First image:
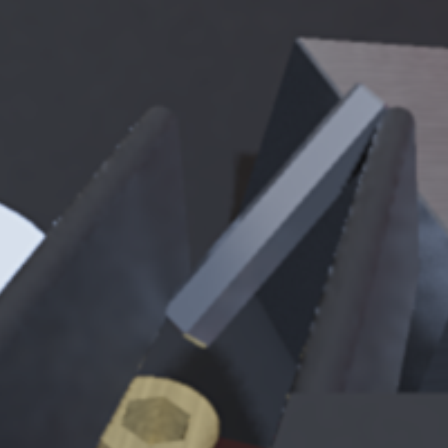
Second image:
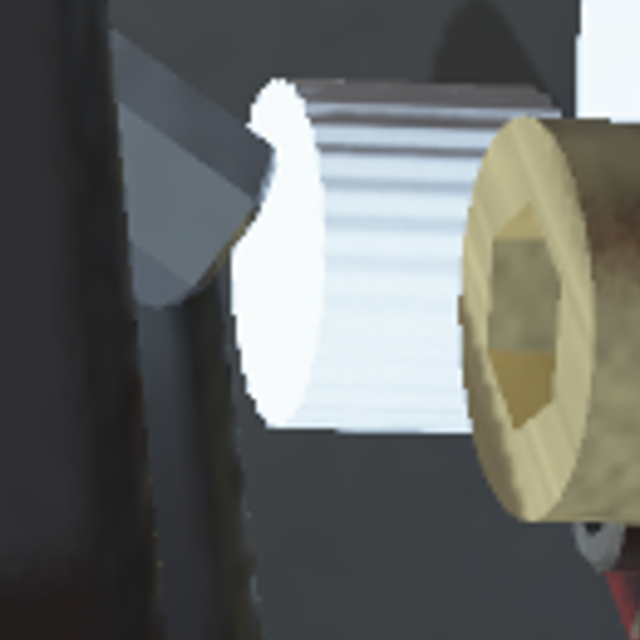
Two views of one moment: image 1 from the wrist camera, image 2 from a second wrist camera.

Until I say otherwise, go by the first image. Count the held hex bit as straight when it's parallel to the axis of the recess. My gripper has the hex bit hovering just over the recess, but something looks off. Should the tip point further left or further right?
Further right.
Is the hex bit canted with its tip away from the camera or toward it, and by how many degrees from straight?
Tip toward the camera, 25°
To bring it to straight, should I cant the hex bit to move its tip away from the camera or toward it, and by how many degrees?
Tip away from the camera, 25°
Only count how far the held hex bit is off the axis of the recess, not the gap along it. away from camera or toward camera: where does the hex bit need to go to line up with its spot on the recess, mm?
toward camera, 4.1 mm
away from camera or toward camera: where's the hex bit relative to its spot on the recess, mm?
away from camera, 4.1 mm
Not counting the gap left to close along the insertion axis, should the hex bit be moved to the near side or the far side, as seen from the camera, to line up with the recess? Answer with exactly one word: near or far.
near
